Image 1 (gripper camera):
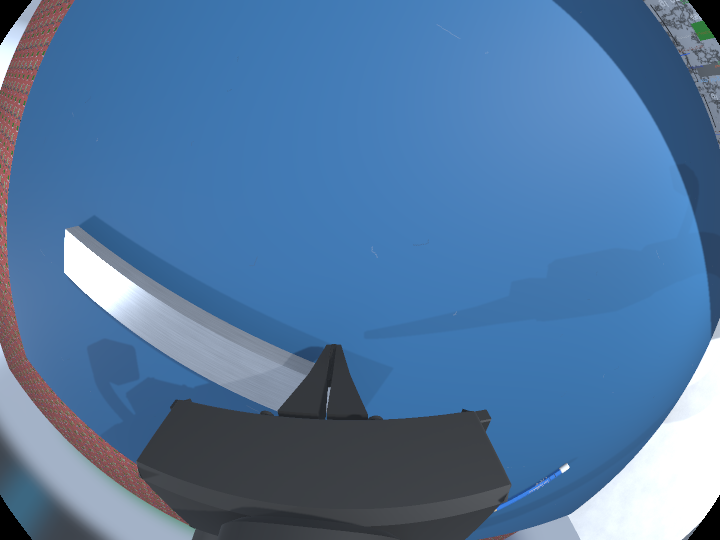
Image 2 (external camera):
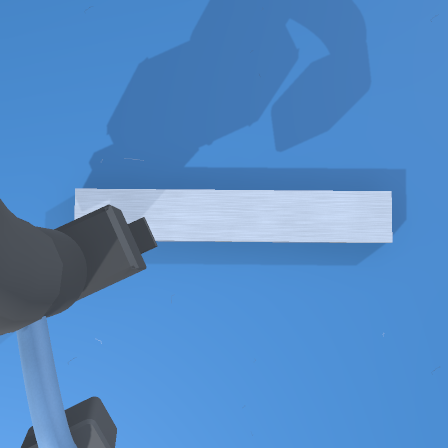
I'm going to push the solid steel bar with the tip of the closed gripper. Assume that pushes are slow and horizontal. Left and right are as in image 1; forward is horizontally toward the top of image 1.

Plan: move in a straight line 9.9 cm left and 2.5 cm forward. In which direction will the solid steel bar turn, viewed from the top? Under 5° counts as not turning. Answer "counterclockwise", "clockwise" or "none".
none
